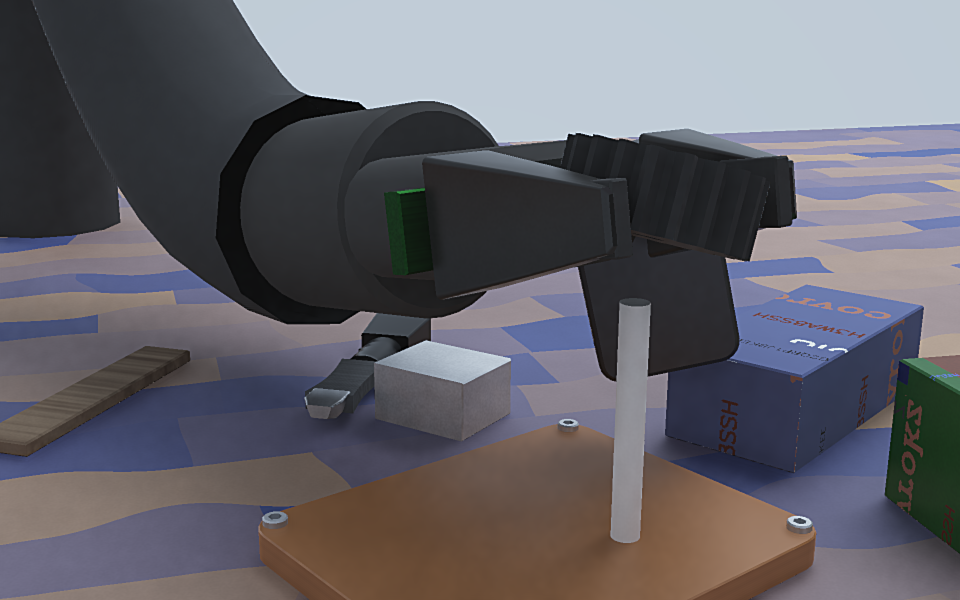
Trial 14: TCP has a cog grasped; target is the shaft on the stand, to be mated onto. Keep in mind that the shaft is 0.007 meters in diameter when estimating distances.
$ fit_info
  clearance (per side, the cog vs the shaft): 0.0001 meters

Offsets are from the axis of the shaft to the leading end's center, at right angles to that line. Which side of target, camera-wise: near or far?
Near.
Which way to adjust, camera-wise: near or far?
Far.
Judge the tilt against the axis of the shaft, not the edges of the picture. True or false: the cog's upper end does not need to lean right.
true
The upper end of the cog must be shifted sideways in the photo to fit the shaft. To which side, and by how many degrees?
Left, 11.9°
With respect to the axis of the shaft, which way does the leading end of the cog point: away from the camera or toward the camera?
Toward
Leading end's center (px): [647, 236]
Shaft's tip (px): [635, 302]
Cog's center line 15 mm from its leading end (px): [664, 170]
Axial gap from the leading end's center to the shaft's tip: 15.7 mm
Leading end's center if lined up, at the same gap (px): [638, 234]
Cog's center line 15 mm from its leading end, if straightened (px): [650, 169]
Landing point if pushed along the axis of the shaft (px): [644, 305]
